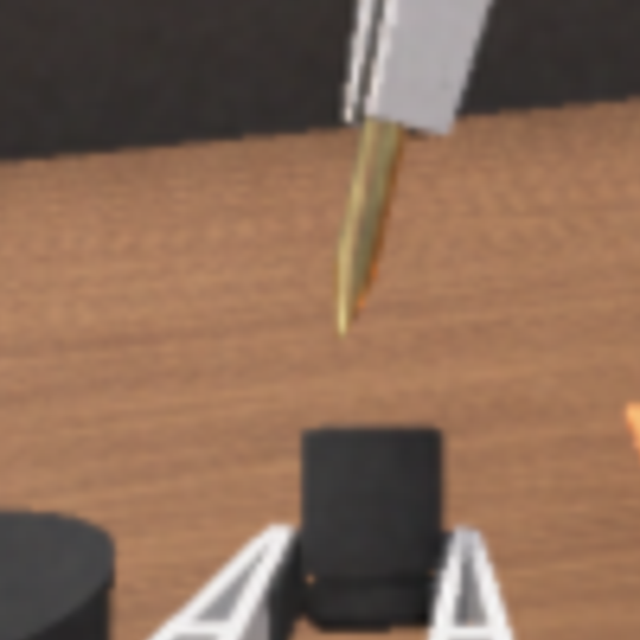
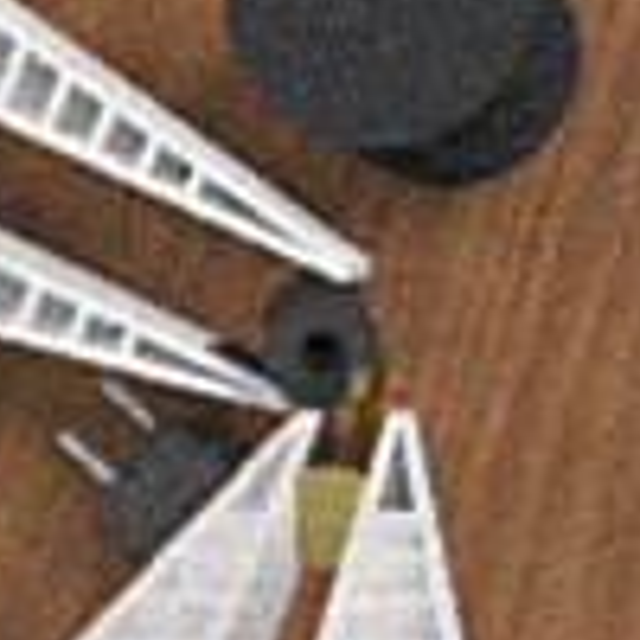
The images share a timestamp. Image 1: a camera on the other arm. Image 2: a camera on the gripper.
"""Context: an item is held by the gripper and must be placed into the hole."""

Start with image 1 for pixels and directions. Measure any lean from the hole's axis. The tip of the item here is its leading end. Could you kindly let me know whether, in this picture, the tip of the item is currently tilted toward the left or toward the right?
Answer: The tip is tilted toward the left.
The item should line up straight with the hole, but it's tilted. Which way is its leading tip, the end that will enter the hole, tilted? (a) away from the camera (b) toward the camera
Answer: a
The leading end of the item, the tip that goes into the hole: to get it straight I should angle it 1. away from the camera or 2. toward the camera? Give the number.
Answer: 2
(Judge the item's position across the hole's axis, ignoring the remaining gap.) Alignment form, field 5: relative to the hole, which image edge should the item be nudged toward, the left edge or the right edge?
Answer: Right edge
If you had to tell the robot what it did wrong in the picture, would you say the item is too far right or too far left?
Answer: I'd say it's too far left.
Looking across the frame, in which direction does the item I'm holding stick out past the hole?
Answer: To the left.
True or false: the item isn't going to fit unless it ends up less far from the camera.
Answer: True
